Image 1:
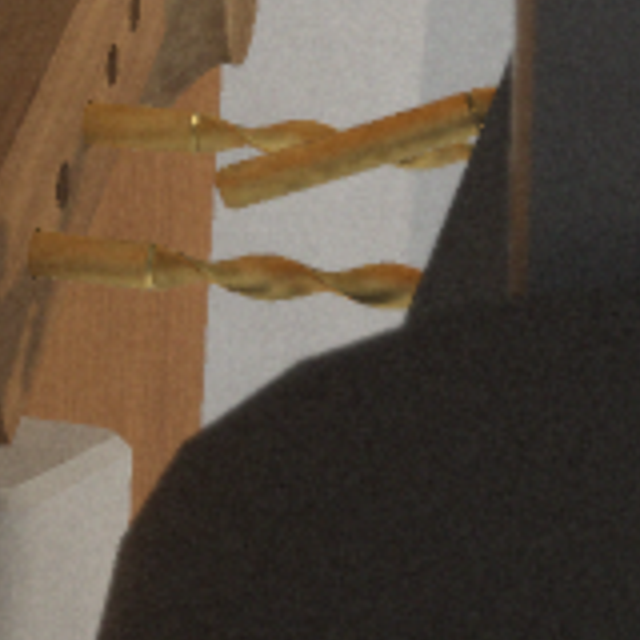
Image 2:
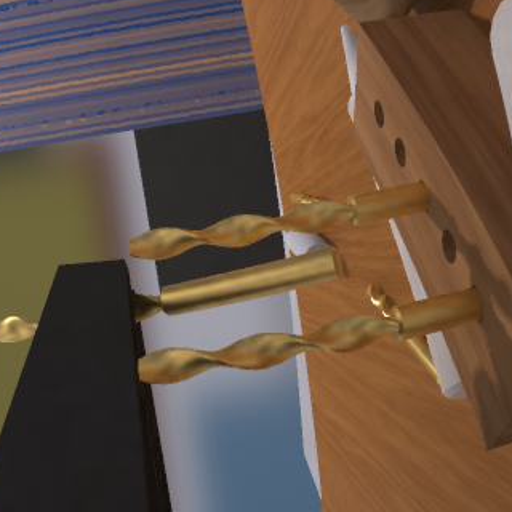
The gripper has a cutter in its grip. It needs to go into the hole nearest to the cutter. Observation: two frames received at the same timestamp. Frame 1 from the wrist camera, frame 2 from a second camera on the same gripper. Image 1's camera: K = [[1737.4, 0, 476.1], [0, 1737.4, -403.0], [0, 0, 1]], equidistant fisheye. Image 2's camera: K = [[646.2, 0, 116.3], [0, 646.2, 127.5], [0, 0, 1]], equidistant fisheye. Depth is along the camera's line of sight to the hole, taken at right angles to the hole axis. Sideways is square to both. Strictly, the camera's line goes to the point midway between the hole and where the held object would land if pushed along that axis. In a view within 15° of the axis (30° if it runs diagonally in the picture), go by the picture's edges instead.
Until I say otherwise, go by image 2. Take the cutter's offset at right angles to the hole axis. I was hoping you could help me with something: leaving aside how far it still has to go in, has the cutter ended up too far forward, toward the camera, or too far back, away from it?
back
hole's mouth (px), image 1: [63, 185]
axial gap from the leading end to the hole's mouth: 14.0 mm
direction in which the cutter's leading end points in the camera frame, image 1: [-0.94, 0.33, 0.03]
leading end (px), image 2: [339, 261]
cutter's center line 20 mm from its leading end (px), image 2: [186, 297]
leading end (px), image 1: [223, 190]
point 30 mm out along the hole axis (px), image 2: [207, 294]
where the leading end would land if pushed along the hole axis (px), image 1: [67, 175]
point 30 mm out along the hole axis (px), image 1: [407, 214]
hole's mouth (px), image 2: [448, 246]

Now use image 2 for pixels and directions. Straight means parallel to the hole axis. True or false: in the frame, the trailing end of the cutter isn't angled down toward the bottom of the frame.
False

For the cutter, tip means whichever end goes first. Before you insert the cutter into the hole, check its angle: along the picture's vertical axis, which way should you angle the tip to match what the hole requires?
Down

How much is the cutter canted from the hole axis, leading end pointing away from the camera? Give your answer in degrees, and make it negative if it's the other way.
-21

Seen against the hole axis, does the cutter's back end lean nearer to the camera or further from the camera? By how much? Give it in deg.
21° further
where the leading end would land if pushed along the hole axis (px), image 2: [444, 239]
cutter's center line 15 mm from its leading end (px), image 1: [386, 140]
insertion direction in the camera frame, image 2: [0.98, -0.16, -0.08]
